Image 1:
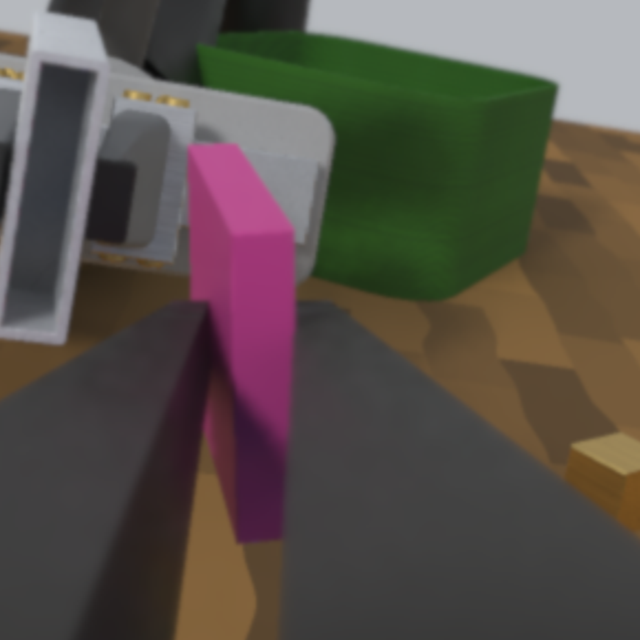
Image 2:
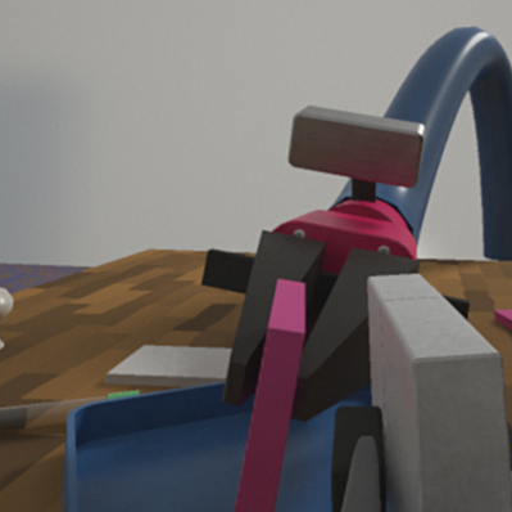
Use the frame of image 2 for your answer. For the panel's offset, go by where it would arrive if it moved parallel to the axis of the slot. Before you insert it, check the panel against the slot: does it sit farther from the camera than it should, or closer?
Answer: Farther
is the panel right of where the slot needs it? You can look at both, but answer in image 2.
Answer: no
